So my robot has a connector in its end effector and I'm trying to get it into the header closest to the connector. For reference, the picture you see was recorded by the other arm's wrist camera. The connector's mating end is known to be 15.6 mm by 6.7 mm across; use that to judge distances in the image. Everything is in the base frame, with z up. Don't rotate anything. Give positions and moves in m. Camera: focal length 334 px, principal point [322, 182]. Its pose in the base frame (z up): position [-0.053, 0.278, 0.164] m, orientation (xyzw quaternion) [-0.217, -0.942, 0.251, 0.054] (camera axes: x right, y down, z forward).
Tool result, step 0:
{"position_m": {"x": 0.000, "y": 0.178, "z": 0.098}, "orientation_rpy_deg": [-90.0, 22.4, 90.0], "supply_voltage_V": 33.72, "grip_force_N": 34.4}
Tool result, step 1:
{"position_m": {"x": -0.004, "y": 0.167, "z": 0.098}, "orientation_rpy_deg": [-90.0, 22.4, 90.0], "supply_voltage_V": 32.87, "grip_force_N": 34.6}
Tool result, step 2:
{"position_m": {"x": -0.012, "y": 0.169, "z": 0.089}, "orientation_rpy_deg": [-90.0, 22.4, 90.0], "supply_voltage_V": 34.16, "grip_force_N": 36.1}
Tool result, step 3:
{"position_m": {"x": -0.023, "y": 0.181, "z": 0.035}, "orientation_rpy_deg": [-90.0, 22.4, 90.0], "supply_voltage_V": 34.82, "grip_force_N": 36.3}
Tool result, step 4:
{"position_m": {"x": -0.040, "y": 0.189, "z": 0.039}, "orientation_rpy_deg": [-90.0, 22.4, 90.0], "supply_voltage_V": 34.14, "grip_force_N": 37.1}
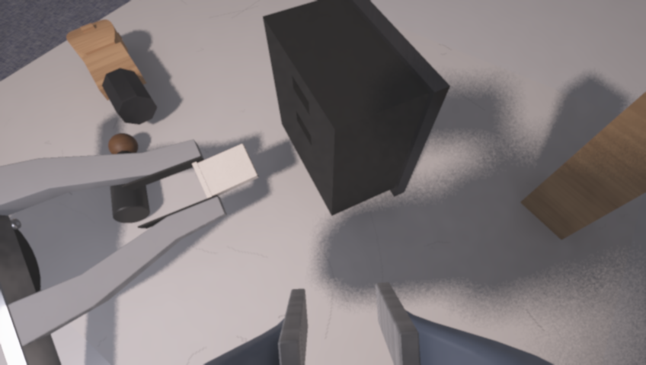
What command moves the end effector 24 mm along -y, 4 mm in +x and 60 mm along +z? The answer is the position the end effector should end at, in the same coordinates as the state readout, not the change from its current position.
{"x": -0.036, "y": 0.165, "z": 0.099}

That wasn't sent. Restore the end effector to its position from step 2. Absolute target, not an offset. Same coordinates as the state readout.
{"x": -0.012, "y": 0.169, "z": 0.089}
